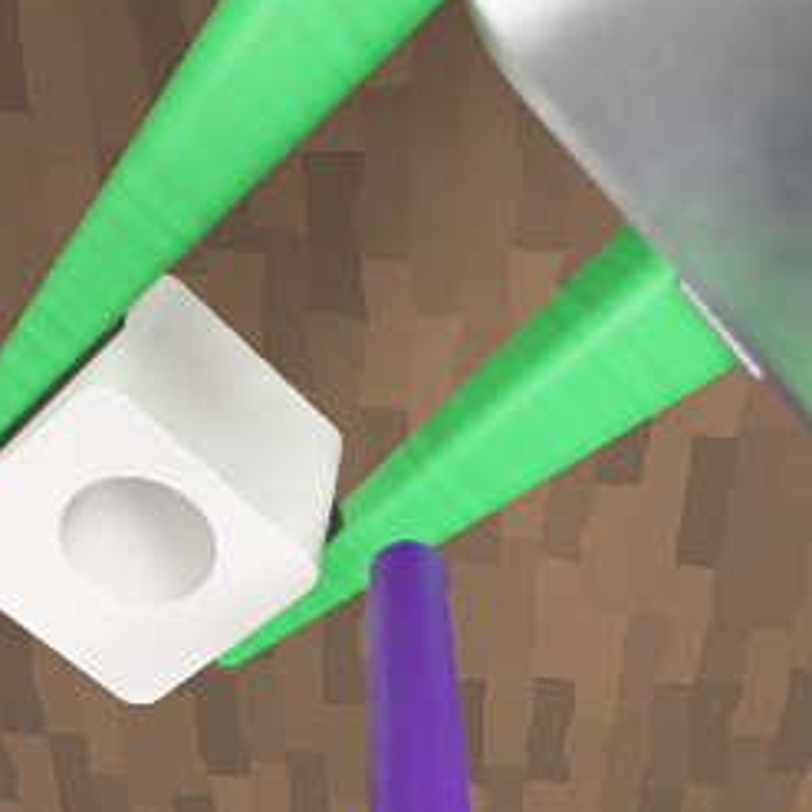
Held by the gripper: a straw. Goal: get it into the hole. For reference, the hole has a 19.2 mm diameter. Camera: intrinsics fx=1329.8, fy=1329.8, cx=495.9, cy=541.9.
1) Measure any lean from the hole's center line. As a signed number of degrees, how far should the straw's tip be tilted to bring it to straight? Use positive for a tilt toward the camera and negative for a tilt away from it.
+4°
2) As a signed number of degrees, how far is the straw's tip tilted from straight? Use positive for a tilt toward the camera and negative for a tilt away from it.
-4°
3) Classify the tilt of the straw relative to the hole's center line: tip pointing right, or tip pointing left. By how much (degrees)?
left, 5°
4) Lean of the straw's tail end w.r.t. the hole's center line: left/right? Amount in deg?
right, 5°
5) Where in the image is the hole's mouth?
(138, 542)
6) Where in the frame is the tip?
(406, 572)
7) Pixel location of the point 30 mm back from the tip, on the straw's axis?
(416, 734)
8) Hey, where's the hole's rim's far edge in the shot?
(128, 602)
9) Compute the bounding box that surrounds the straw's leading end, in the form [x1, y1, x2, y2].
[368, 539, 445, 603]
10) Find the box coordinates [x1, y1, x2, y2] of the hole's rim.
[58, 476, 217, 604]
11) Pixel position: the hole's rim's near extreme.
(149, 478)
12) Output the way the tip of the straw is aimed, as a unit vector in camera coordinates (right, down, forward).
[-0.09, -0.53, 0.84]
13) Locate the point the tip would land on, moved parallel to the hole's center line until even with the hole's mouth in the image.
(408, 559)
